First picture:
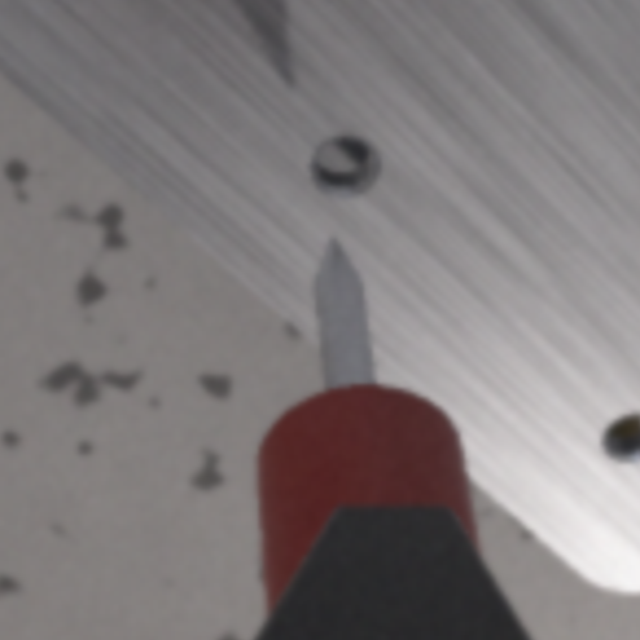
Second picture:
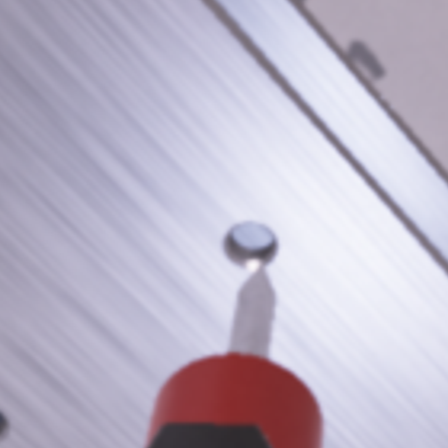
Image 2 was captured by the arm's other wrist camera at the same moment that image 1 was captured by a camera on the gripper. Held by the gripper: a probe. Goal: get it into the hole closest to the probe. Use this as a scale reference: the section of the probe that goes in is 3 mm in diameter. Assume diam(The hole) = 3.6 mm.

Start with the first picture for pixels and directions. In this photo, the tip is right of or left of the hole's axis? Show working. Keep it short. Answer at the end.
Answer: Tip at (332, 239), hole at (345, 167)
Gap along the axis ≈ 5.2 mm
Pushed straight in, it lands at (326, 194)
Its miss has a component of 22.8 px left
Scale that way ≈ 15.91 px/mm
Offset = 22.8 / 15.91 = 1.4 mm
So: left

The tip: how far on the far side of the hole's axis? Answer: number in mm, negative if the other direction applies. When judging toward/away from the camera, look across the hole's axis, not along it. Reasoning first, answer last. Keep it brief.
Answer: The first picture: tip at (332, 239), hole at (345, 167)
The second picture: tip at (261, 265), hole at (250, 245)
Let g be the gap along the axis, d the offset away from the first picture's camera, and s the offset to the right in the first picture
s ≈ -1.4 mm
In the first picture it looks 4.1 mm out along the axis: 0.51 g + 0.86 d + 0.01 s = 4.1
In the second picture it looks 1.3 mm out along the axis: 0.56 g - 0.81 d + 0.18 s = 1.3
Solving: g = 5.2 mm, d = 1.7 mm
So: 1.7

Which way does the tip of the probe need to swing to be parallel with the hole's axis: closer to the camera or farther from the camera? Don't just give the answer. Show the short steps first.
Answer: Tip at (332, 239)
20 mm back along its center line: (359, 460)
If it were straight, that would be at (360, 442)
The difference has a component of 18.4 px farther from the camera
At about 14.5 px/mm, that's 18.4 / 14.5 = 1.3 mm
Its rear end leans asin(1.3 / 20) = 4° that way, so its tip points closer to the camera
So: farther
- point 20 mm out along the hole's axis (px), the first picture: (374, 356)
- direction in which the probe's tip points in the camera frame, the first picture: [-0.10, -0.73, 0.67]
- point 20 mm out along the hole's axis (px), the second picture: (225, 407)
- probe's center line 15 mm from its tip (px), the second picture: (244, 379)
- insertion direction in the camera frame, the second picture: [0.10, -0.69, 0.72]
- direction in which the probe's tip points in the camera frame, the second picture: [0.10, -0.64, 0.76]
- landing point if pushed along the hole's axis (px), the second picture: (267, 226)

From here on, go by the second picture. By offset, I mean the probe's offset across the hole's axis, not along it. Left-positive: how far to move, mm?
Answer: 1.0 mm

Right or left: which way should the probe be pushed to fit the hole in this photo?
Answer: It should be pushed to the left.
